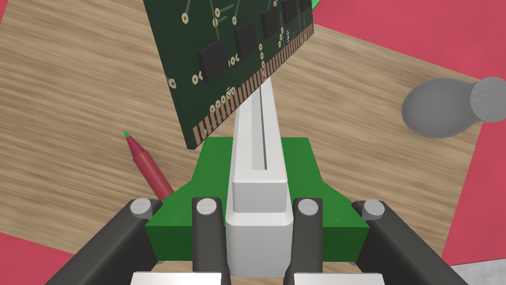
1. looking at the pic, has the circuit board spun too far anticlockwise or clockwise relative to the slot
clockwise
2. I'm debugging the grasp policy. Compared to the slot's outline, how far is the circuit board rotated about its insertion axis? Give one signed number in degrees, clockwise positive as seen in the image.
26°
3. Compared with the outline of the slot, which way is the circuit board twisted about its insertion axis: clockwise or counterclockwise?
It's twisted clockwise.
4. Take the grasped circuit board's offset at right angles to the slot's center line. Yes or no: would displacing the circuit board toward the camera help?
No
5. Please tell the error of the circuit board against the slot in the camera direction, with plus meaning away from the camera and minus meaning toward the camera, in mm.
-2.0 mm
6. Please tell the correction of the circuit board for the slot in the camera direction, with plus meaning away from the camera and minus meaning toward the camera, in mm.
+2.0 mm
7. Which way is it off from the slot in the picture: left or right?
Right
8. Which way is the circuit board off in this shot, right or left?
It's off to the right.
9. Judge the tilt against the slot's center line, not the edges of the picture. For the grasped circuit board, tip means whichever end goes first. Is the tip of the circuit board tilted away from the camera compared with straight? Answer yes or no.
yes
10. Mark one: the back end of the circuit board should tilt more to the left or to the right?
right
